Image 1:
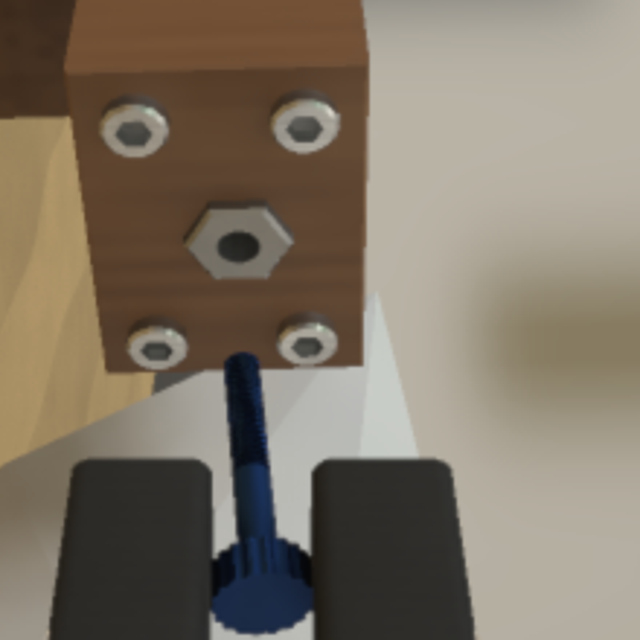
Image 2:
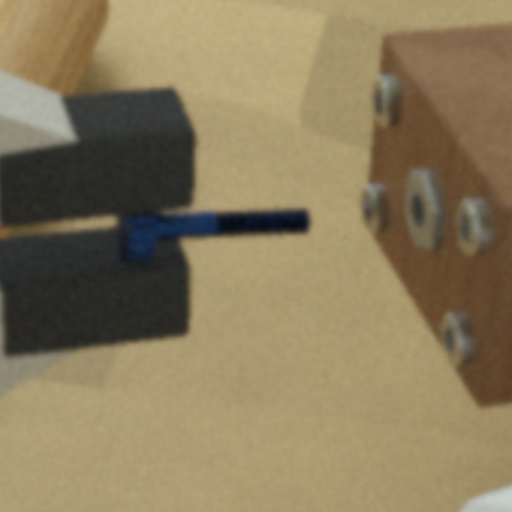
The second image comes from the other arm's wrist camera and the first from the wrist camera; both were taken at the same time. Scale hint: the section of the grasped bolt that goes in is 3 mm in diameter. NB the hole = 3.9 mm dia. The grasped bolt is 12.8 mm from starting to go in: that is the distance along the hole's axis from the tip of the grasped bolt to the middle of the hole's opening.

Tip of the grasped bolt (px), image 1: [241, 363]
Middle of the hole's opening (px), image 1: [238, 247]
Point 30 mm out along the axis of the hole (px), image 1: [237, 565]
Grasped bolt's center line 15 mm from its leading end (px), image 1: [256, 531]
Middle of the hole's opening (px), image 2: [417, 210]
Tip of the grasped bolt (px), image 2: [307, 221]
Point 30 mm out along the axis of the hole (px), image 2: [153, 241]
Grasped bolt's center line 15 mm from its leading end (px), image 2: [172, 226]
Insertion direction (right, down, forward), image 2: [0.95, -0.14, 0.26]
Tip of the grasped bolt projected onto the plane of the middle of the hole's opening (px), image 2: [417, 208]
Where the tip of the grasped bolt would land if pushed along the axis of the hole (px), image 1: [241, 246]
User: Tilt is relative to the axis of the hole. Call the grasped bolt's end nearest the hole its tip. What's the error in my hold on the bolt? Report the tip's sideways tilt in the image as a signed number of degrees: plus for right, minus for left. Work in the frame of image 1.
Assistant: -4°
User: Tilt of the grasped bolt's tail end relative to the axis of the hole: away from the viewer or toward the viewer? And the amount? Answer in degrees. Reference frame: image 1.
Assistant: Toward, 1°
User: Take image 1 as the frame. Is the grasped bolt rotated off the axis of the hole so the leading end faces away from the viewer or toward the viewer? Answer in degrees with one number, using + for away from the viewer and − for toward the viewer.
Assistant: +1
